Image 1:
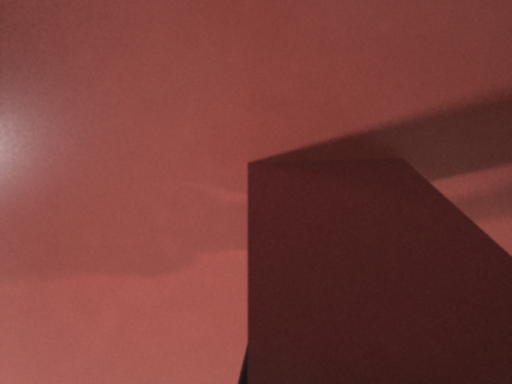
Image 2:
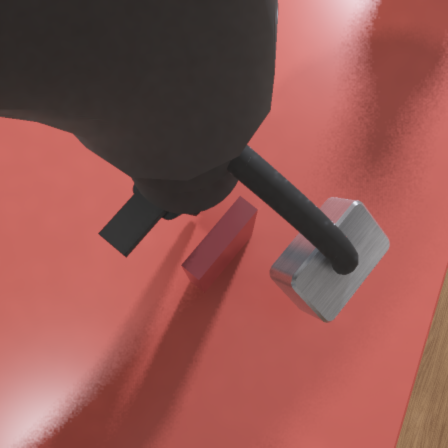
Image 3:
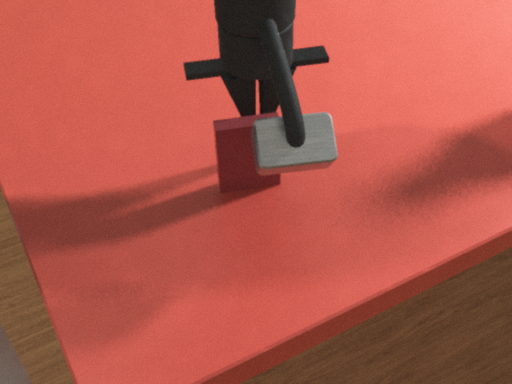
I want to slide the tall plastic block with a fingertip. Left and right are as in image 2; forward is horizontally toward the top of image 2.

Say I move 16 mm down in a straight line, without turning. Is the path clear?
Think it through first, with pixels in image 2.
Path of the gripper's tip: (197, 209) to (198, 215)
Height above the table: 7 mm to -9 mm
After 7 mm, a finger hits the table at (198, 216).
Answer: No
